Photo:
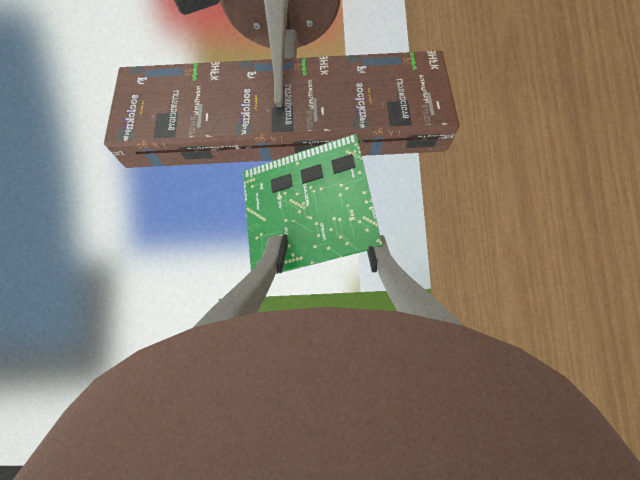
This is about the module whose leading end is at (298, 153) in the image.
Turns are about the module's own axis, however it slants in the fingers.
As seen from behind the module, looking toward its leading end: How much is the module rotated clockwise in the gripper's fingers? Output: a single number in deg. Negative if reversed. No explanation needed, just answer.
-17
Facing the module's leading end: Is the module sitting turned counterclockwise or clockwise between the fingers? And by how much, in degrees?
17 deg clockwise
